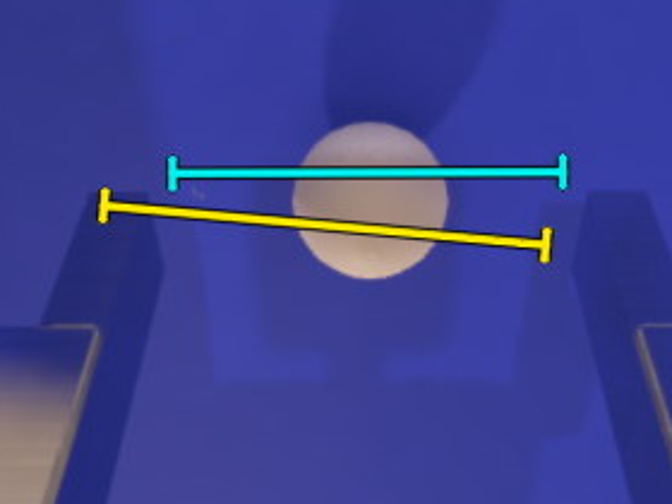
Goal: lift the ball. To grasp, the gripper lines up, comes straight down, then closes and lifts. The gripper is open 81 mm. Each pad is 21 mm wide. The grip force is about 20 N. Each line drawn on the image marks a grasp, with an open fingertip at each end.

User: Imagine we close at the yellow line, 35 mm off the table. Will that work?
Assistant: No.
